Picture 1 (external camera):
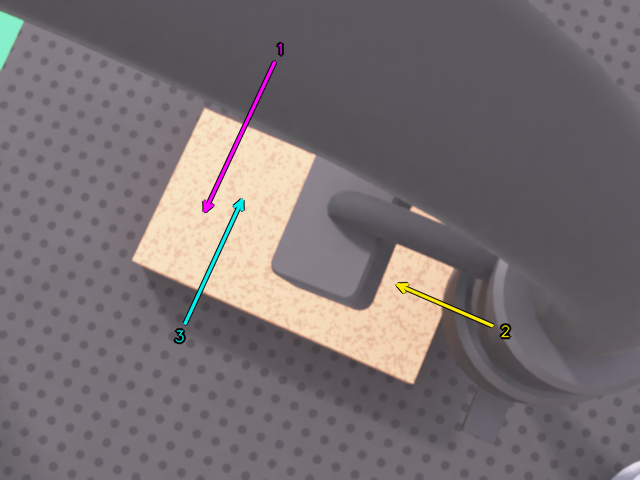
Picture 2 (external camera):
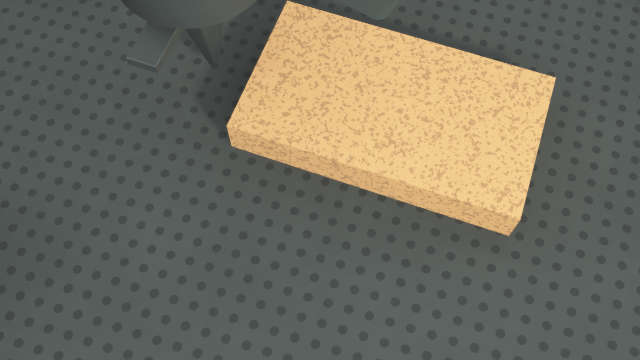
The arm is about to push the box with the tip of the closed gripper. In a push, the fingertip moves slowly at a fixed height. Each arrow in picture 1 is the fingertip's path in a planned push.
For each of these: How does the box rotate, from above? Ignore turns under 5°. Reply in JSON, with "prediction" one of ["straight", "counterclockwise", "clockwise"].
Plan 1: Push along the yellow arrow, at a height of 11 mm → {"prediction": "straight"}
